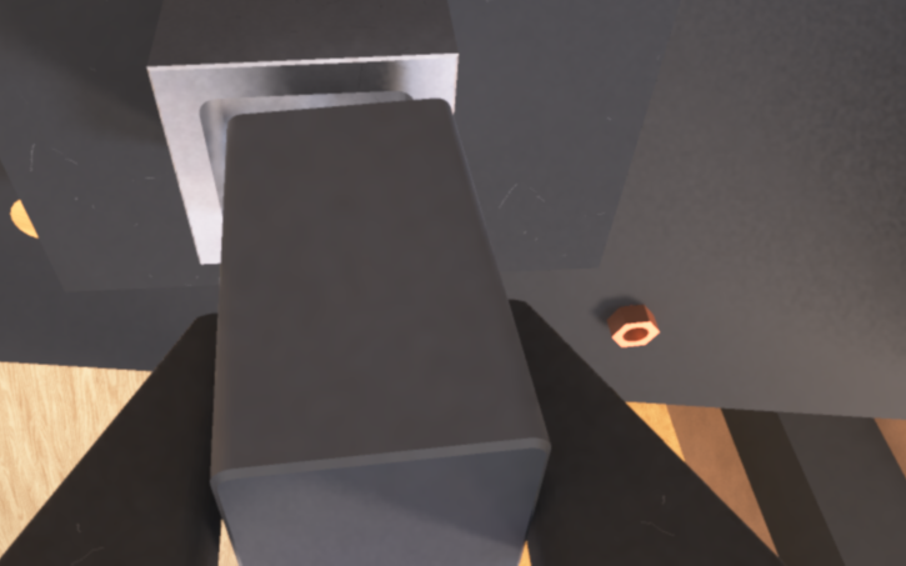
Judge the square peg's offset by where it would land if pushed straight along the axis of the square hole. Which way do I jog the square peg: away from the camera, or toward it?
away
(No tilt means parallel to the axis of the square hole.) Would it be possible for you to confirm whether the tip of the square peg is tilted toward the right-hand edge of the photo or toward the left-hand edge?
It is tilted toward the left-hand edge.
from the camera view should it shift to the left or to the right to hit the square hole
to the left
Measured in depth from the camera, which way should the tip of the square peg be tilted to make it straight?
Toward the camera
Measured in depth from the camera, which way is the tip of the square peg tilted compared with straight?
Away from the camera
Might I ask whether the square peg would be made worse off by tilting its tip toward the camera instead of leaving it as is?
No
